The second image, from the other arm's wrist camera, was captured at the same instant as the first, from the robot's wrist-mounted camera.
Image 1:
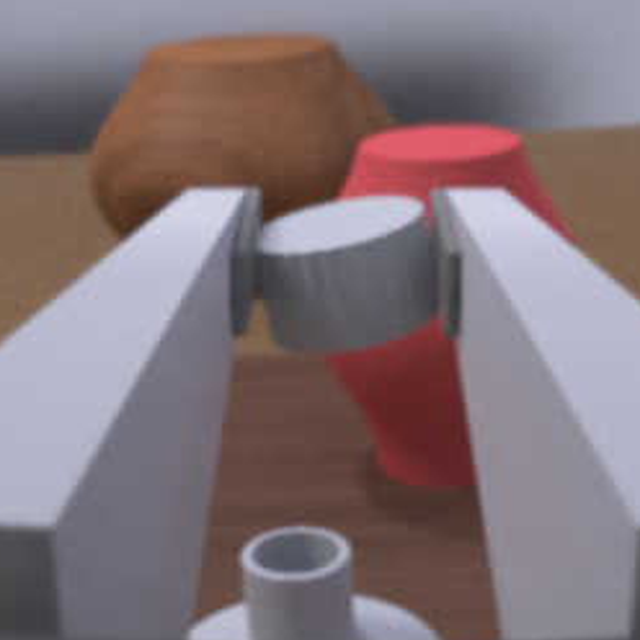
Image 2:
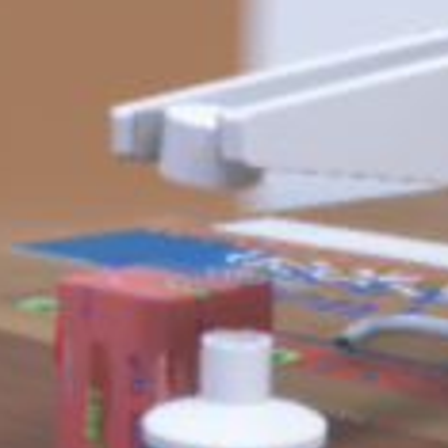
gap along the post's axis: 31.2 mm

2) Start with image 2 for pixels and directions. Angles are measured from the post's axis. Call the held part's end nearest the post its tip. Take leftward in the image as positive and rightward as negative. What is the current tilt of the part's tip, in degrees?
6°
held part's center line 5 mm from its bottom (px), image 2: (213, 151)

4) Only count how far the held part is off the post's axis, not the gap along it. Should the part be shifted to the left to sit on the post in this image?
No
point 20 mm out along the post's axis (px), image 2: (239, 238)
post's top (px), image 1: (295, 552)
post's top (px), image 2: (236, 338)

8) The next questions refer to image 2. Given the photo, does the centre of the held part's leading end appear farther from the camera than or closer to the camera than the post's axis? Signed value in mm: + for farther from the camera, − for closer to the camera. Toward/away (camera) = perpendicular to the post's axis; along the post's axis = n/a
7.2

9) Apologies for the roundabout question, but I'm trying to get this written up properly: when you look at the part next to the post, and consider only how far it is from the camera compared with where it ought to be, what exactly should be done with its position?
Move it closer to the camera
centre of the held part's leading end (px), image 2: (210, 175)
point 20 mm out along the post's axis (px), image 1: (284, 407)

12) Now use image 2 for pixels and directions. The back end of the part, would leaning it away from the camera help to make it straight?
Yes

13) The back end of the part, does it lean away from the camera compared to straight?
No
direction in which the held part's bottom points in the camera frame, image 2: [-0.12, 0.93, 0.34]
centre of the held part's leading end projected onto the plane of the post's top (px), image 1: (369, 554)
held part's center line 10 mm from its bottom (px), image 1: (339, 238)
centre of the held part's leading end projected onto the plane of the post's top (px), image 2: (207, 330)
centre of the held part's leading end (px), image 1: (357, 319)
